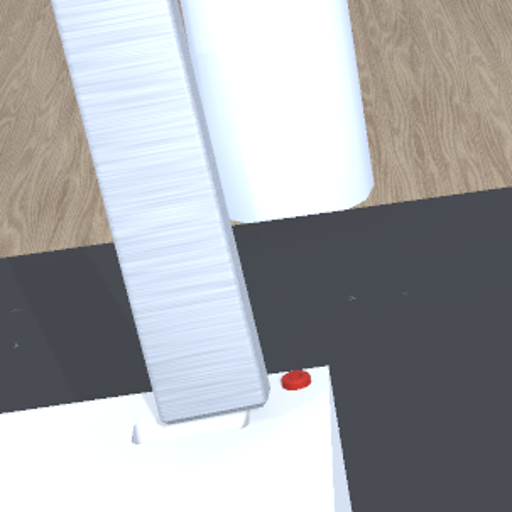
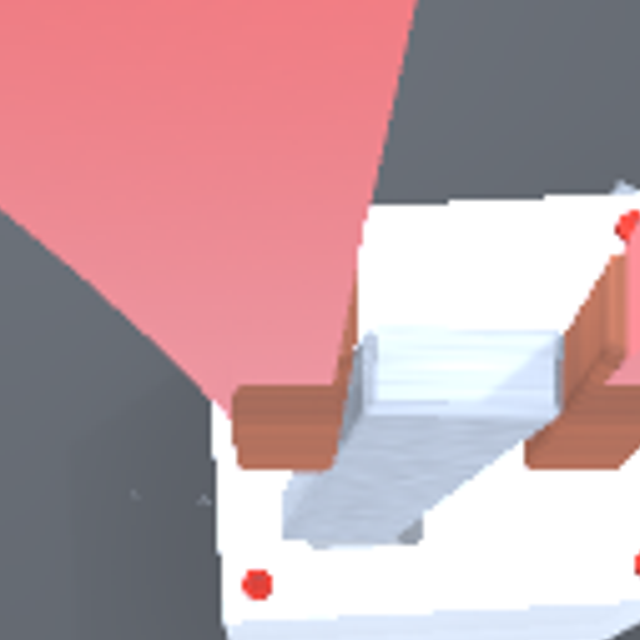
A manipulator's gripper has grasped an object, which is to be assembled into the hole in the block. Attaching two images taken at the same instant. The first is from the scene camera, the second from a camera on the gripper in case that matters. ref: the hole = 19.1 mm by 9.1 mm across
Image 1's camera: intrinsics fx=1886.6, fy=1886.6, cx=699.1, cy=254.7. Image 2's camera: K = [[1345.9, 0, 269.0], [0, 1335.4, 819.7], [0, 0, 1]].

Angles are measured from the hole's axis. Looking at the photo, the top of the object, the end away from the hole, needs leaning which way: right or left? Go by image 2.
left

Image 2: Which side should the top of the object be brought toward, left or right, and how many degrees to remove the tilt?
Left, 4°

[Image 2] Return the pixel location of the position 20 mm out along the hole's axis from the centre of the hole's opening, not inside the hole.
(375, 486)

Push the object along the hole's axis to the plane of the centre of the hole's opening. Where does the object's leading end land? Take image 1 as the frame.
(219, 420)

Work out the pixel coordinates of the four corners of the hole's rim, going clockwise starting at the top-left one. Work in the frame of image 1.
(134, 420), (250, 403), (248, 427), (130, 445)

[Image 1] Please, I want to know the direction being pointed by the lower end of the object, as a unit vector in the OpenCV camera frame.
[0.15, 0.94, 0.31]

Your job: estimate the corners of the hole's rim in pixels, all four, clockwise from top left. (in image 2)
(302, 492), (424, 485), (427, 543), (305, 550)

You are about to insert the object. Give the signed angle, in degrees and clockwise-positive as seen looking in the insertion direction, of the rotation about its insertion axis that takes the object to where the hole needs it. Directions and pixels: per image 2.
-3°

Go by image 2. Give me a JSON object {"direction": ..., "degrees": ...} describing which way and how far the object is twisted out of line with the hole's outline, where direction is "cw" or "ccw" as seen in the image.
{"direction": "cw", "degrees": 3}

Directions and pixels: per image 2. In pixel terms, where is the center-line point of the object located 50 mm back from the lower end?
(386, 459)

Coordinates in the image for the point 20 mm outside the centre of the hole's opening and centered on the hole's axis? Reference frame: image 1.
(169, 315)

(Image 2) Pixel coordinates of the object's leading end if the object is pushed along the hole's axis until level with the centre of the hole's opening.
(335, 519)

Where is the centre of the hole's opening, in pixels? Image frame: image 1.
(191, 424)

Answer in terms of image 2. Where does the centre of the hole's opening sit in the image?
(365, 517)

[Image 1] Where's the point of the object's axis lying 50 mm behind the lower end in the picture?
(145, 120)

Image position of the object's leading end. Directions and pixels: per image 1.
(217, 409)

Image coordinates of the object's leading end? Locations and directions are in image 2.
(336, 516)

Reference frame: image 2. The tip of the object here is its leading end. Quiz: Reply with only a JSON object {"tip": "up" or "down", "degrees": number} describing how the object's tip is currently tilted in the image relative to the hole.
{"tip": "up", "degrees": 5}

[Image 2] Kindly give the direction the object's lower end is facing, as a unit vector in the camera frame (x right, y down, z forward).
[-0.07, -0.09, 0.99]

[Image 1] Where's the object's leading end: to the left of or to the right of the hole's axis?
right

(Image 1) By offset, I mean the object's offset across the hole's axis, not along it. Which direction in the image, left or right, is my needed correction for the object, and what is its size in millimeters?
Left, 4.6 mm
